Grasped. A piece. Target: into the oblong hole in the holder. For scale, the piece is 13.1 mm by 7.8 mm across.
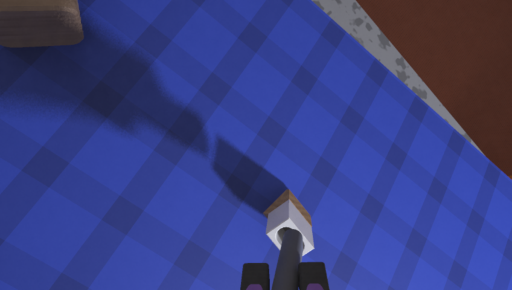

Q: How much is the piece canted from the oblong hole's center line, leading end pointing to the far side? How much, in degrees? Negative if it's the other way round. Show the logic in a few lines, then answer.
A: Leading end at (293, 243)
20 mm back along its center line: (288, 274)
If it were straight, that would be at (293, 271)
The difference has a component of 2.6 px to the far side
At about 2.53 px/mm, that's 2.6 / 2.53 = 1.0 mm
Its tail end leans asin(1.0 / 20) = 3° that way, so its leading end points to the near side
Answer: -3
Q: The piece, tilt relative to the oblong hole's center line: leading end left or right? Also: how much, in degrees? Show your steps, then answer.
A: Leading end at (293, 243)
20 mm back along its center line: (288, 274)
If it were straight, that would be at (293, 271)
The difference has a component of 5.7 px left
At about 2.86 px/mm, that's 5.7 / 2.86 = 2.0 mm
Its tail end leans asin(2.0 / 20) = 6° that way, so its leading end points right
Answer: 6° right
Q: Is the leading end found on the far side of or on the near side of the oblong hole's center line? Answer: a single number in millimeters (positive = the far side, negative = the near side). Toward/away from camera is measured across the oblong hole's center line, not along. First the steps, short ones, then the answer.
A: Leading end at (293, 243), oblong hole at (289, 241)
Gap along the axis ≈ 9.7 mm
Pushed straight in, it lands at (292, 232)
Its miss has a component of 9.2 px to the near side
Scale that way ≈ 2.1 px/mm
Offset = 9.2 / 2.1 = 4.4 mm
Answer: -4.4
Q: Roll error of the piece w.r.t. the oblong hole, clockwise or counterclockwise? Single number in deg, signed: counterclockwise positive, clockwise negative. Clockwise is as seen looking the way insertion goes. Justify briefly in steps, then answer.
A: Across its leading end, its midline runs from (283, 242) to (302, 243)
Matched to the oblong hole, that would run from (285, 247) to (300, 238)
So it's rolled about 36° clockwise
Answer: -36
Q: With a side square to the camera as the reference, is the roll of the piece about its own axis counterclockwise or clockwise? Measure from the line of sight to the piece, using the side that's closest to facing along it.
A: counterclockwise
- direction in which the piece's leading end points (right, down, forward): [0.19, -0.28, 0.94]
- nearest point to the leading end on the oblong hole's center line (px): (289, 253)
